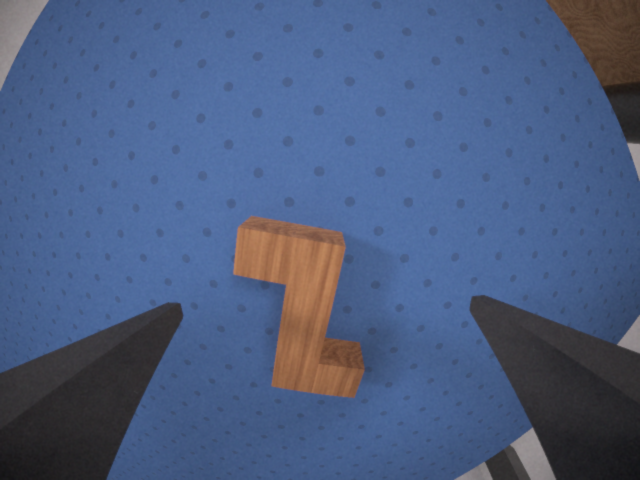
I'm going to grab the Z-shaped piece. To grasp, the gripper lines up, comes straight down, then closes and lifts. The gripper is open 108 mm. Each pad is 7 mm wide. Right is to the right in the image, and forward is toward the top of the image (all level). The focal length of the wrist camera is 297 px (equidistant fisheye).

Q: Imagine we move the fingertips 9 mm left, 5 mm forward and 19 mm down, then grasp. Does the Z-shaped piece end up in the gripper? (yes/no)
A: no

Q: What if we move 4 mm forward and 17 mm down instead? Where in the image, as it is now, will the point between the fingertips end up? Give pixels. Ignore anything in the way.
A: [325, 281]

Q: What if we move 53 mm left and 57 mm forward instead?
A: [164, 146]
